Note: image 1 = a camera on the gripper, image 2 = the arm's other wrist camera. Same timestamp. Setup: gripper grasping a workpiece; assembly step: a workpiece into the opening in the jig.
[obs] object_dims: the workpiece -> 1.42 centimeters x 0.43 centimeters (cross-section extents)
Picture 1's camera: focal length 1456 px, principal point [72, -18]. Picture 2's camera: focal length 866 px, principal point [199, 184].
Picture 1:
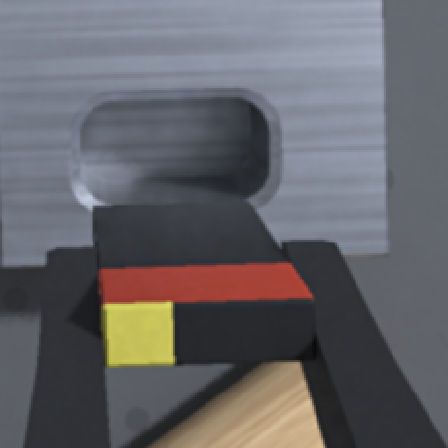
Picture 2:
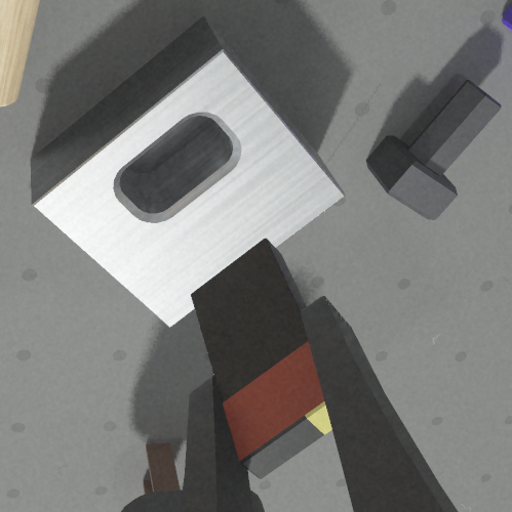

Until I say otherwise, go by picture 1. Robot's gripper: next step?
Move the workpiece 3.4 mm right. Then slide it straight in.
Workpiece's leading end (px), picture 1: [171, 226]
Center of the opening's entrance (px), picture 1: [175, 153]
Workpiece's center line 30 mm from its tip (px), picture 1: [204, 320]
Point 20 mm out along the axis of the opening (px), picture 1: [191, 185]
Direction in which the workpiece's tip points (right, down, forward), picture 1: [-0.01, -0.05, 1.00]
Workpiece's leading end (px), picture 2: [235, 273]
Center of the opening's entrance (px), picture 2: [177, 169]
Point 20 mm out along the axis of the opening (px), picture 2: [196, 224]
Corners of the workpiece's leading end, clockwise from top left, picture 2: [189, 293], [265, 236], [281, 253], [206, 310]
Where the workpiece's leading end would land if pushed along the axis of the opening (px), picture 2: [191, 157]
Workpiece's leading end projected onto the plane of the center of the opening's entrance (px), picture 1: [146, 155]
